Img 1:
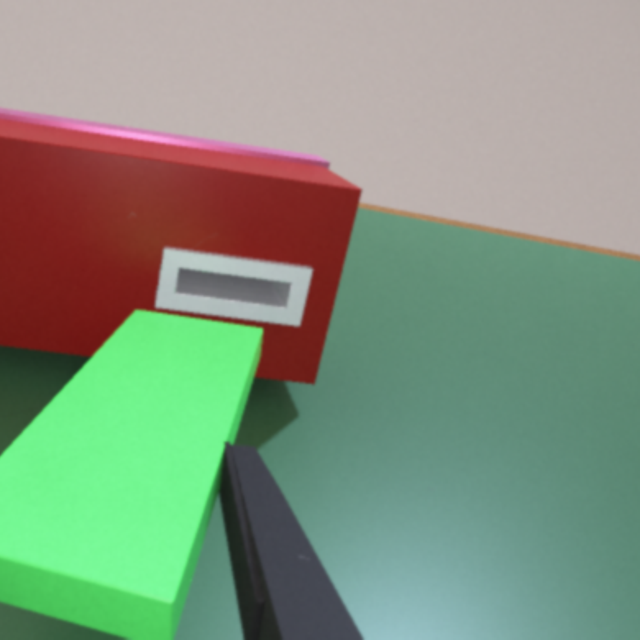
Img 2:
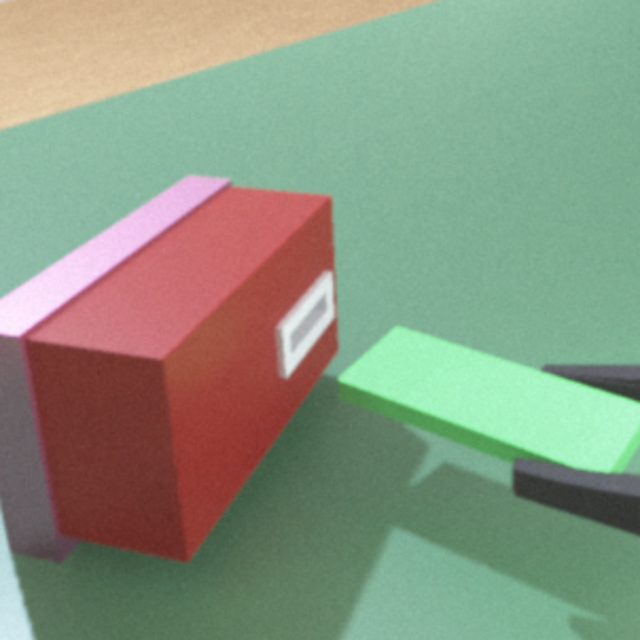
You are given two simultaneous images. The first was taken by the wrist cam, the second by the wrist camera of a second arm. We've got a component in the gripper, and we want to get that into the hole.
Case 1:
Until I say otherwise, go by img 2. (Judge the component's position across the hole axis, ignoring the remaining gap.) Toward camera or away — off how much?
6.9 mm toward the camera.

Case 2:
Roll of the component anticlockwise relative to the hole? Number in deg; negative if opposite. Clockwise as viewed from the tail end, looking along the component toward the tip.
6

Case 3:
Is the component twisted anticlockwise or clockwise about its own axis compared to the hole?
Anticlockwise

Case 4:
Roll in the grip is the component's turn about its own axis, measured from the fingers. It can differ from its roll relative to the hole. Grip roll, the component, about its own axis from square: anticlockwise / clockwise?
Anticlockwise

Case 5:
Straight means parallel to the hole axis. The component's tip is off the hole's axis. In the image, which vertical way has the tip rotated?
Up

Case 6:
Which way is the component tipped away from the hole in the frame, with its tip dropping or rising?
rising

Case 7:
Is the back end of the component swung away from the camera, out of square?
No

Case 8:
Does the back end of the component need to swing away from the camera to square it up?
Yes
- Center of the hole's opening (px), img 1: [233, 288]
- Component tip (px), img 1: [197, 332]
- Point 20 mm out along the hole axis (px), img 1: [245, 320]
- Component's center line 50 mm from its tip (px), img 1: [120, 461]
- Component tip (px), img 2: [368, 361]
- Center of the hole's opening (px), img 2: [310, 322]
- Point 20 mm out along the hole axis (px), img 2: [376, 331]
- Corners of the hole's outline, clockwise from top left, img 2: [327, 290], [328, 310], [291, 356], [290, 335]
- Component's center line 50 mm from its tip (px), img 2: [534, 418]
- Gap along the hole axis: 21.1 mm
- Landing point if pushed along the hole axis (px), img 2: [297, 350]
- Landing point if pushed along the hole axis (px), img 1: [190, 296]

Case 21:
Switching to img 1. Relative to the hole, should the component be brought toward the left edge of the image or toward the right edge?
It should be brought toward the right edge.
